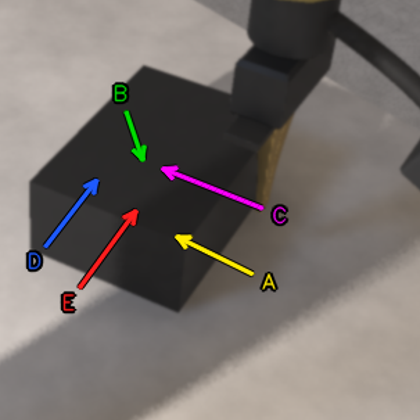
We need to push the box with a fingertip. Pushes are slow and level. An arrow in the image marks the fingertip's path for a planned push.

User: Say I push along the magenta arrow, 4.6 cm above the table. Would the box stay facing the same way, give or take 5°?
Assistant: Yes.
